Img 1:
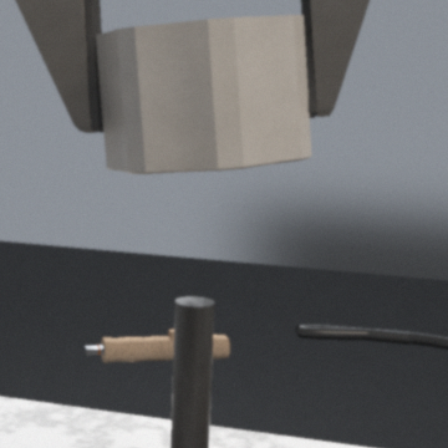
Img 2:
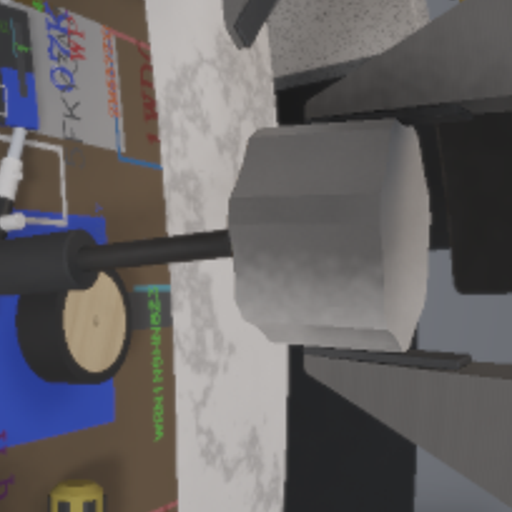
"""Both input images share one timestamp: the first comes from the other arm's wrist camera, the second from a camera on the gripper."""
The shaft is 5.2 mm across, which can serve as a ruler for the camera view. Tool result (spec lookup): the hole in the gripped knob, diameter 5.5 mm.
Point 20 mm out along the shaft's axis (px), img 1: x=200, y=150
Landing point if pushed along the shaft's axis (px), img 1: x=206, y=270
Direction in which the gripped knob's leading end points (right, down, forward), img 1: [0.08, 0.99, 0.11]
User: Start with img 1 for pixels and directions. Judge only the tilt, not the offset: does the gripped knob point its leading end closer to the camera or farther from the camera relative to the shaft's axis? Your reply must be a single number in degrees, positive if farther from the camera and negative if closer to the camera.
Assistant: -1
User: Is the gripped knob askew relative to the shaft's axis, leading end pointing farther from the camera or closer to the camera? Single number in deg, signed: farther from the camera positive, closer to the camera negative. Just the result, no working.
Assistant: -1
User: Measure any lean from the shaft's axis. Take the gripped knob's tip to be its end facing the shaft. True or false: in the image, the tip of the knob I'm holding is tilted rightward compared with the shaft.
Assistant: True
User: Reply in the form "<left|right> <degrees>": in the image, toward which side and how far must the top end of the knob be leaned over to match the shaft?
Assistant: right 6
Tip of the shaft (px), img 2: x=231, y=242
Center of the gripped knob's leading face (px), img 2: x=273, y=233
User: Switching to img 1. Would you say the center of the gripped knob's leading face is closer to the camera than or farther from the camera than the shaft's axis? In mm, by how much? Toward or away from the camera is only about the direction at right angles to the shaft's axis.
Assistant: Farther, 19.7 mm
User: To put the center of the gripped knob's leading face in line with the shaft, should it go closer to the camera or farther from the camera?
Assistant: Closer
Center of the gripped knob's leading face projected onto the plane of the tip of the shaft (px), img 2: x=176, y=245
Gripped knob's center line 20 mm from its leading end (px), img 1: x=200, y=27
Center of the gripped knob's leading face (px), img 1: x=210, y=161
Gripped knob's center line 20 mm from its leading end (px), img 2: x=407, y=234
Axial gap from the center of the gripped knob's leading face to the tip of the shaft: 16.6 mm
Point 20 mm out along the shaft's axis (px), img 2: x=337, y=230
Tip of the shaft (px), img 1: x=195, y=301
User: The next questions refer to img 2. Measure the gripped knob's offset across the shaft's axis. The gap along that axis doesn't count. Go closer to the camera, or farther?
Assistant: Farther.
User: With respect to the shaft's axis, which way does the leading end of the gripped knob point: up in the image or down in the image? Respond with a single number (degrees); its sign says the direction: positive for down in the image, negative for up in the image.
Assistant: -6
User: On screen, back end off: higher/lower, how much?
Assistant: Lower, 6°
